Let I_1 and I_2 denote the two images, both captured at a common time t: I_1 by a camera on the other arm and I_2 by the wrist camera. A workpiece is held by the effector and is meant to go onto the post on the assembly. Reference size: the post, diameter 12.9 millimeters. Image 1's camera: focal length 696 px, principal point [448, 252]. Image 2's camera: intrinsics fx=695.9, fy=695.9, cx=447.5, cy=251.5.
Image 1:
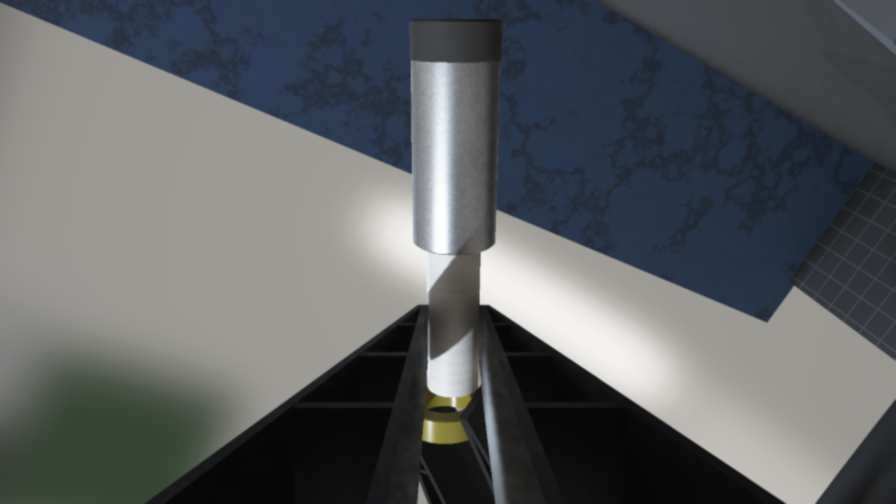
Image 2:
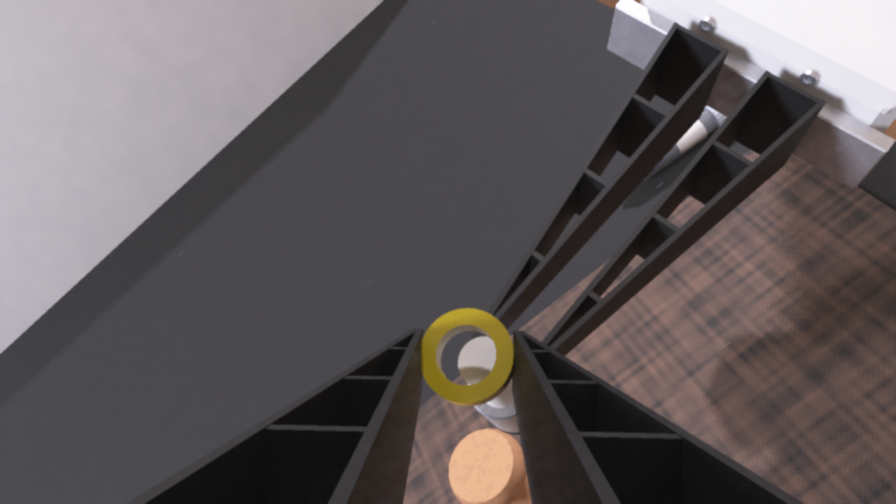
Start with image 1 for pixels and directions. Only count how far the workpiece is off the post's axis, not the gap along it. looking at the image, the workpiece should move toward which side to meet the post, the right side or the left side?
the right side
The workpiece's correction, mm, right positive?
2.0 mm
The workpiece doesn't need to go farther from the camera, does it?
No, it doesn't.
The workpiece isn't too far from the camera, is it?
Yes, it is.
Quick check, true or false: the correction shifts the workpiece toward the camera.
True
